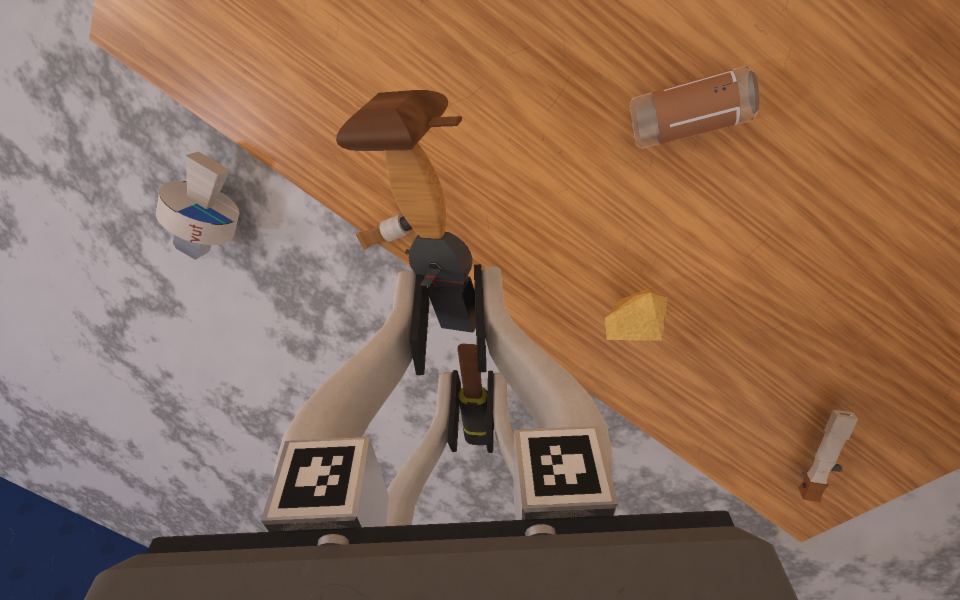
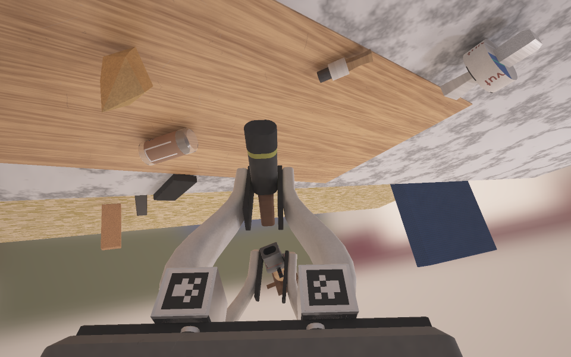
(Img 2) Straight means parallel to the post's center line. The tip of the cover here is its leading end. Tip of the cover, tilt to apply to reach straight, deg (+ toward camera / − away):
-4°
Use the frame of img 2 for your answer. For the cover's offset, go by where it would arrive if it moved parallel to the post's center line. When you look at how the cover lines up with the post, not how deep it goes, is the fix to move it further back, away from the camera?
Yes
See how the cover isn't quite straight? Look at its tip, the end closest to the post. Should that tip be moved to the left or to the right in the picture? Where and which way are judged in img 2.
Right
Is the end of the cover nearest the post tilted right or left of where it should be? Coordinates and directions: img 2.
left
